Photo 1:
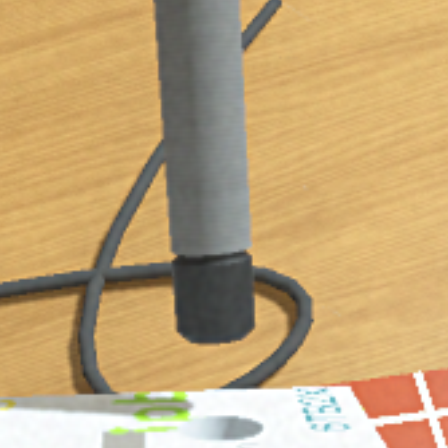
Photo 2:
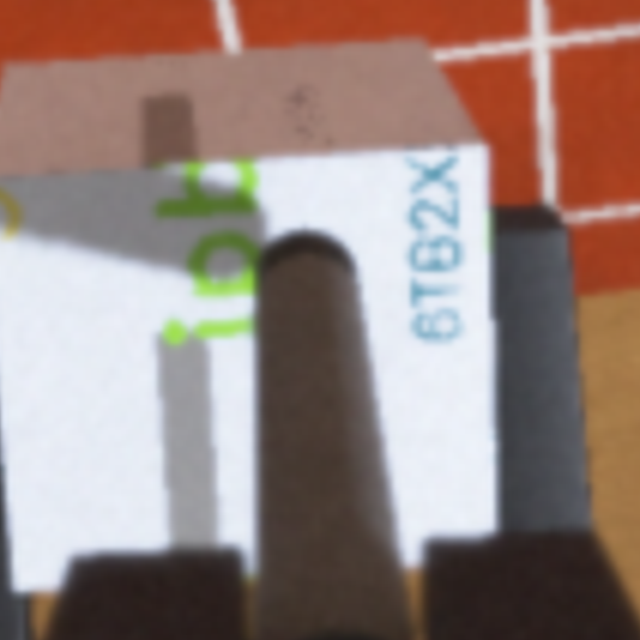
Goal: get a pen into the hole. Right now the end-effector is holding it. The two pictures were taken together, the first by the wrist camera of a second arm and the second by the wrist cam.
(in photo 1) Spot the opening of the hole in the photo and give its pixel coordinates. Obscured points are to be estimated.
[221, 428]

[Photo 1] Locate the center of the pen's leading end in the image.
[216, 337]

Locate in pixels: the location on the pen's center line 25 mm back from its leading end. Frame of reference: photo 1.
[201, 77]

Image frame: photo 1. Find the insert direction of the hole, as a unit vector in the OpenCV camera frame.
[0.04, 0.95, 0.31]

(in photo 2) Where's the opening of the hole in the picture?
[303, 326]

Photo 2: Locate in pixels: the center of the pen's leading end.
[305, 276]

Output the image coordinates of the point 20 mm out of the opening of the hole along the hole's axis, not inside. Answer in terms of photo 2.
[321, 409]

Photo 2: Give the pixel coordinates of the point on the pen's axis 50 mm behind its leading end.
[323, 504]

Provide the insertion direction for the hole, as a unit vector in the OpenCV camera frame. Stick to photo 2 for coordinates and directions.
[-0.04, -0.29, 0.96]

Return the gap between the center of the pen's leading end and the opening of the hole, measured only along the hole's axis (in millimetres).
7.5 mm

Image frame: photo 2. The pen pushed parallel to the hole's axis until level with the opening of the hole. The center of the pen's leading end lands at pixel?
[299, 250]

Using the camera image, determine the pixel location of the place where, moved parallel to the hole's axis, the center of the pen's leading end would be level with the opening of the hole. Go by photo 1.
[217, 409]

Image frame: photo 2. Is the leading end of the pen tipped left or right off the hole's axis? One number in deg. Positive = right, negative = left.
+2

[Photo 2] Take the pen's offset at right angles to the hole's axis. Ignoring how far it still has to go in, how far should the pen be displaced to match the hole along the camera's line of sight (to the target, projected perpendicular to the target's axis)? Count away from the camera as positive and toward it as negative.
+6.1 mm

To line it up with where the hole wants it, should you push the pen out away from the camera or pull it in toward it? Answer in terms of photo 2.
Push out

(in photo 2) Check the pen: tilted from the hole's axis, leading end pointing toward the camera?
No

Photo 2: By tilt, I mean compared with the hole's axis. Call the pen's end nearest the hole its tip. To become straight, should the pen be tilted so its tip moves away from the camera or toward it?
It should be tilted so its tip moves toward the camera.
